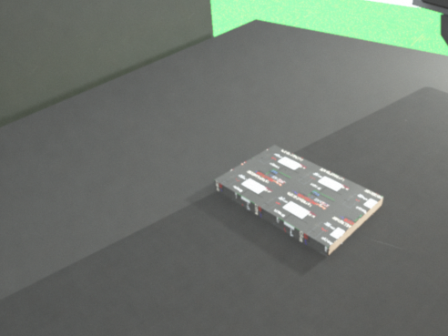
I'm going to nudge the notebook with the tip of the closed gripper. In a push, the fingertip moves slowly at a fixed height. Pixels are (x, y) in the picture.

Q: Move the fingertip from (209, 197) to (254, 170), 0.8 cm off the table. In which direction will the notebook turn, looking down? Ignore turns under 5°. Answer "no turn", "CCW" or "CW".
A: CW
